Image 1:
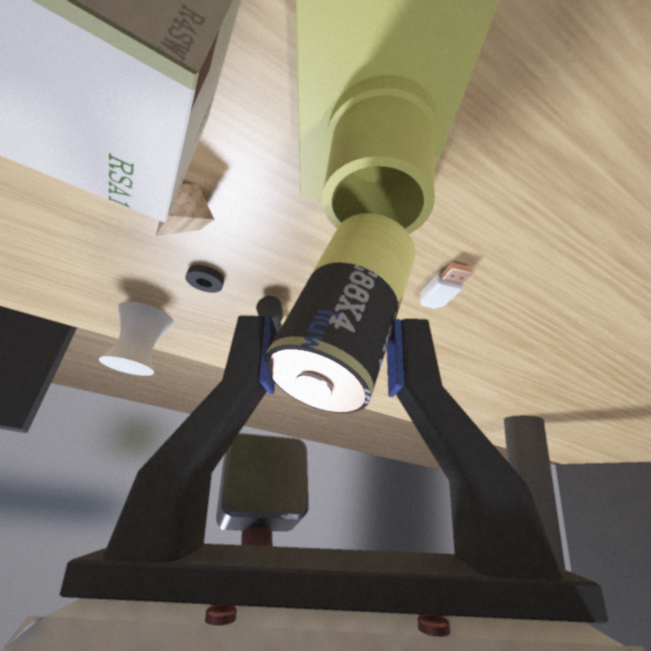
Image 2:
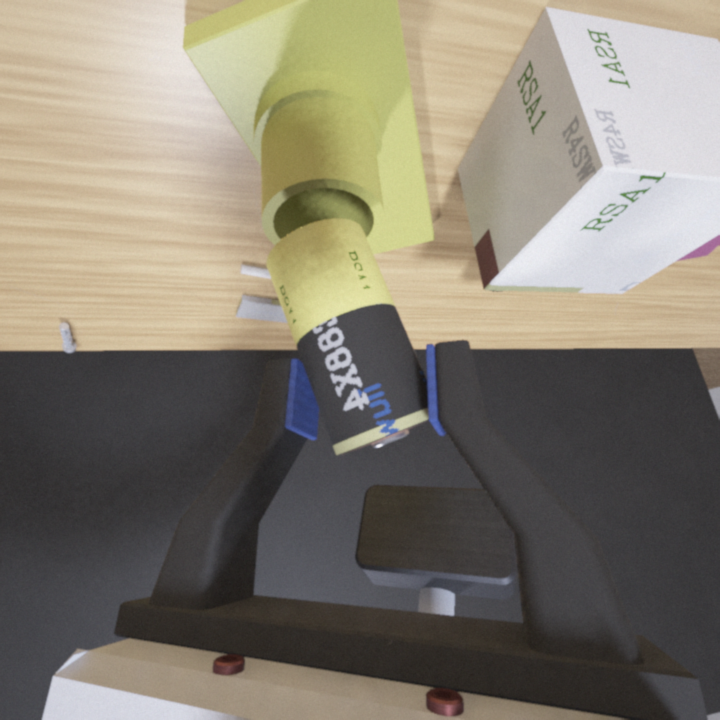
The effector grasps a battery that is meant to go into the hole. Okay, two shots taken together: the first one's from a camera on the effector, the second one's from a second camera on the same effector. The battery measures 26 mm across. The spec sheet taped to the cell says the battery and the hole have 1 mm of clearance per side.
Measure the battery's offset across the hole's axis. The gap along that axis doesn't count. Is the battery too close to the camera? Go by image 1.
No.
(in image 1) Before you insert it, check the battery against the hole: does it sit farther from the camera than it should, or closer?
Farther
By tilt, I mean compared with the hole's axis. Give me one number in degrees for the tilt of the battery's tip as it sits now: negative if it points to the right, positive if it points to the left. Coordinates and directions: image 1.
-12°
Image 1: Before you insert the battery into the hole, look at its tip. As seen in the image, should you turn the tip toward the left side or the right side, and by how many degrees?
The left side, 12 degrees
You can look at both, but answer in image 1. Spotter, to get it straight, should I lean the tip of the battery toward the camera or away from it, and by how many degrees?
Toward the camera, 13°
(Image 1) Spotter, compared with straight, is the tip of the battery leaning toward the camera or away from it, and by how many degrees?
Away from the camera, 13°
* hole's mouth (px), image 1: [376, 204]
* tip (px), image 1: [373, 250]
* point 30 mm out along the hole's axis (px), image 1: [370, 286]
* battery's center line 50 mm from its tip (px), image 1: [315, 383]
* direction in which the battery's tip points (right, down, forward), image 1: [0.35, -0.73, 0.58]
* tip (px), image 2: [315, 250]
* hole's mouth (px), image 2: [324, 225]
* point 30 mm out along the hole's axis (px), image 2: [331, 322]
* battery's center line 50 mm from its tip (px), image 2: [389, 436]
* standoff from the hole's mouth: 12.2 mm
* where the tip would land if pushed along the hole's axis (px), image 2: [313, 210]
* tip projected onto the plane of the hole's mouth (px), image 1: [375, 220]
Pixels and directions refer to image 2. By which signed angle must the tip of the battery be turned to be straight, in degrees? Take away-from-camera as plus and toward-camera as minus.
+6°
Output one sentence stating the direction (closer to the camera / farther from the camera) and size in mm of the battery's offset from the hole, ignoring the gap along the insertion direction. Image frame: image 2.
The battery is 6.0 mm closer to the camera.
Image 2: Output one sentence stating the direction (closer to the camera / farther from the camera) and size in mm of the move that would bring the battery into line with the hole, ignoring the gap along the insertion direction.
Move it 6.0 mm farther from the camera.
